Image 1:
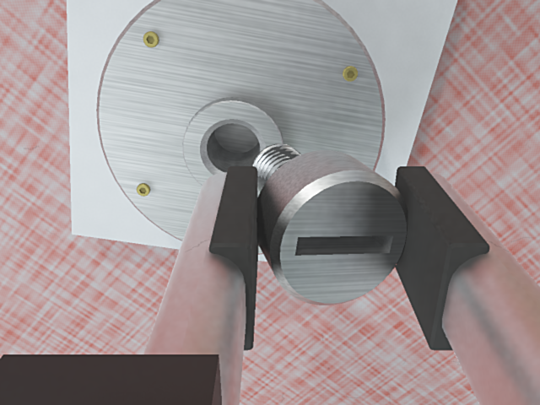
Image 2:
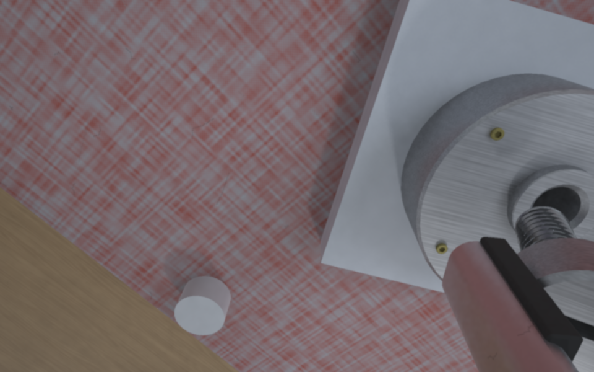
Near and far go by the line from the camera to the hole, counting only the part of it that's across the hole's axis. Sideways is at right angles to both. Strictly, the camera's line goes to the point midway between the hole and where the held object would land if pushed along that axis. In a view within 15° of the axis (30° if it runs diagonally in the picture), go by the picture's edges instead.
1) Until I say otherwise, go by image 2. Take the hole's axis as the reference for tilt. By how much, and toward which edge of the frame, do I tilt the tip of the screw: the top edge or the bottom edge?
11° toward the bottom edge

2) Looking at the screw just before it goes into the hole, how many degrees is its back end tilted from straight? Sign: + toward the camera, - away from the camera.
+12°

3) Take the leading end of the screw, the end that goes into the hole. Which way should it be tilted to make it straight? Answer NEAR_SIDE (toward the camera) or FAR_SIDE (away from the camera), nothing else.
NEAR_SIDE

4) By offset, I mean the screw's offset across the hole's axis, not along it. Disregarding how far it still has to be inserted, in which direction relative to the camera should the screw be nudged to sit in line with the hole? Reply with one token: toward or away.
away
